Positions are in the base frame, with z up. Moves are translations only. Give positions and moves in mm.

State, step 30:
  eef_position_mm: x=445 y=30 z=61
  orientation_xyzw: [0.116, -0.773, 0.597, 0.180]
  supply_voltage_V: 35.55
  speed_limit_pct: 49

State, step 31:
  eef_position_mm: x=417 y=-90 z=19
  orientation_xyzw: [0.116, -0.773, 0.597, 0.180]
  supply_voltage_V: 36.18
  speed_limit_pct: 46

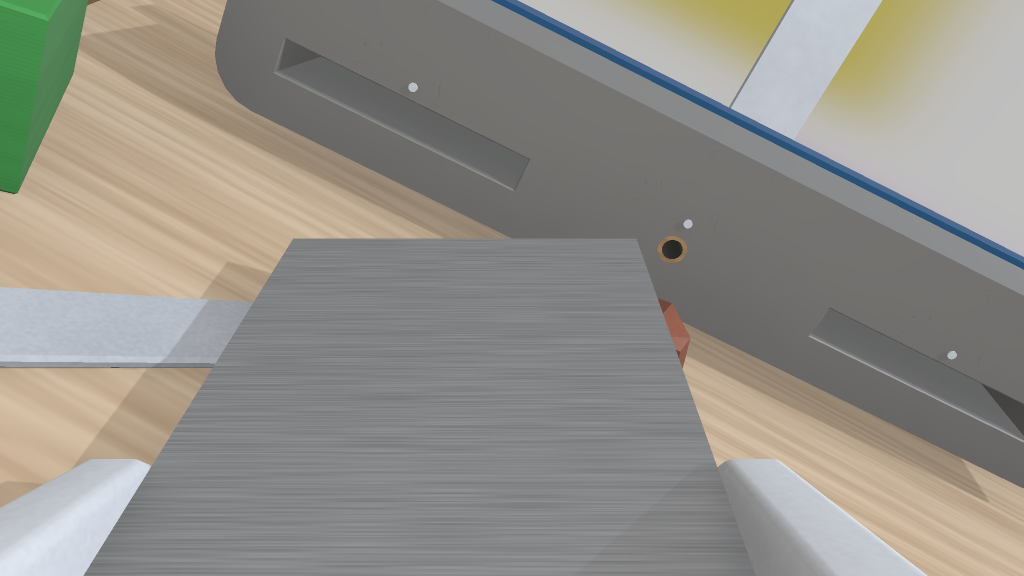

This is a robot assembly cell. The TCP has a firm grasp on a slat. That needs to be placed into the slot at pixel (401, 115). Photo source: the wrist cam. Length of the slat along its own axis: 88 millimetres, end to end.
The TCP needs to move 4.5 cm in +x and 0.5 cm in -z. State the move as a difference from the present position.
x=45 y=0 z=-5

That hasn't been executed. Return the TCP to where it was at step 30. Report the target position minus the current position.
x=28 y=120 z=42
